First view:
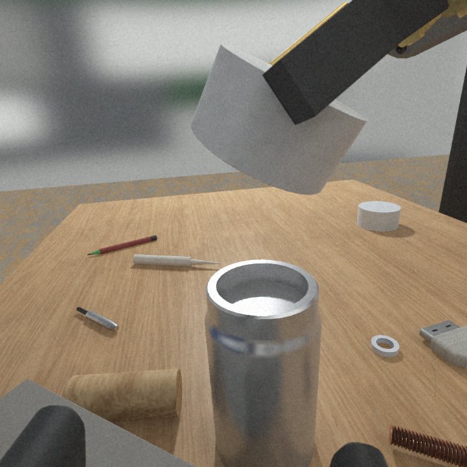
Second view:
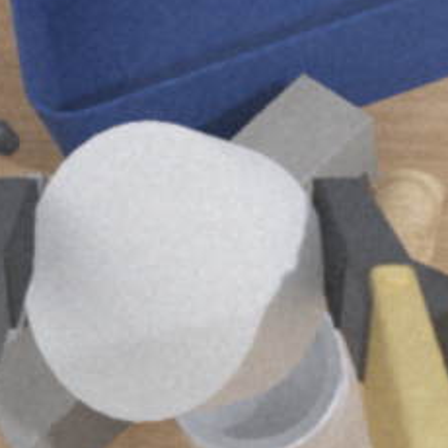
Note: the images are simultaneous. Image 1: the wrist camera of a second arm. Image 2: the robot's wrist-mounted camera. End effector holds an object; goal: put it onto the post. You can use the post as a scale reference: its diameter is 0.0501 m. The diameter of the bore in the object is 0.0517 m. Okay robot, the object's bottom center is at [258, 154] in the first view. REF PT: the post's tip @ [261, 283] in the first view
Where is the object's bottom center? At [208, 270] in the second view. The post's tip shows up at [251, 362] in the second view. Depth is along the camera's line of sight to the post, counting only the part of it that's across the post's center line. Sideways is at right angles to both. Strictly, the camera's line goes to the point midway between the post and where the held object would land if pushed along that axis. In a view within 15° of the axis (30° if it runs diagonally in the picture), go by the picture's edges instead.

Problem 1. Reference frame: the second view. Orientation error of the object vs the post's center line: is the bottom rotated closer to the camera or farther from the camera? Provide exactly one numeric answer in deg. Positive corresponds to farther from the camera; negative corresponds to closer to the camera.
13.5

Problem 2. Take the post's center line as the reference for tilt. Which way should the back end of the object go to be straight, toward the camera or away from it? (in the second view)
Away from the camera, by 13.5°.

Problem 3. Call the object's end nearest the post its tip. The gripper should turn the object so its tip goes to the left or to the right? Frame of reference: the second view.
So the tip goes to the left.

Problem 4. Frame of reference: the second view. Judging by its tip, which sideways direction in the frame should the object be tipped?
Left
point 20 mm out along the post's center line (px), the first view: [260, 242]
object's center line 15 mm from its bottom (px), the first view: [277, 117]
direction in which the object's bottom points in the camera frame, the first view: [-0.41, 0.77, 0.50]
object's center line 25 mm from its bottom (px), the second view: [142, 267]
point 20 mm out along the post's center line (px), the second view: [237, 334]
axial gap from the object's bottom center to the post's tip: 56.7 mm
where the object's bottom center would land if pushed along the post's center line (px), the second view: [252, 362]
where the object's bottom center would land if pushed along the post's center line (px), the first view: [261, 283]
